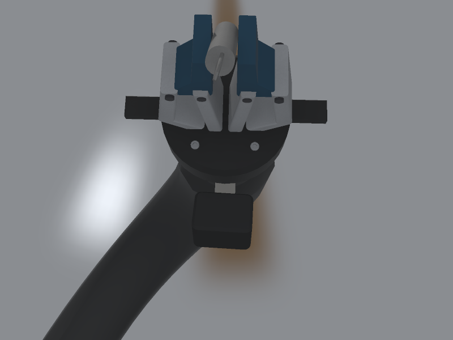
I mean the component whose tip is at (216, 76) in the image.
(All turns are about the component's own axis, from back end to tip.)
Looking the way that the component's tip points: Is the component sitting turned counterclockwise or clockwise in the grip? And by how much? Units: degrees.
counterclockwise, 17°
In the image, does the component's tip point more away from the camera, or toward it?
toward
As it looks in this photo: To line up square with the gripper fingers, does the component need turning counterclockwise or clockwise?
counterclockwise
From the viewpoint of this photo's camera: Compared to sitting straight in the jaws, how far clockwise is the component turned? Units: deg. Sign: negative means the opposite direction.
17
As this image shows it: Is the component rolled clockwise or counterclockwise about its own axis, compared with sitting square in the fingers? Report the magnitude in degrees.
clockwise, 17°
